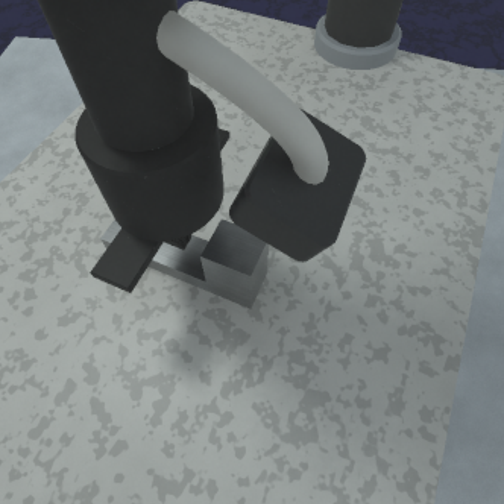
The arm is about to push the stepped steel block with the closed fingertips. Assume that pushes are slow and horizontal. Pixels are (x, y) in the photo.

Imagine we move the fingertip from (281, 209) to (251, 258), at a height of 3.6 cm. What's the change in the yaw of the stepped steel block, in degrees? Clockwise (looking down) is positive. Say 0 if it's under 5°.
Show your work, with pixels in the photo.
In the photo, it goes mostly down.
The center of mass is at (202, 257). Projected to the push's height, it's at (199, 245).
The push's line passes right of the center of mass.
Pushing down, right of the center of mass, turns it clockwise.
Answer: 19
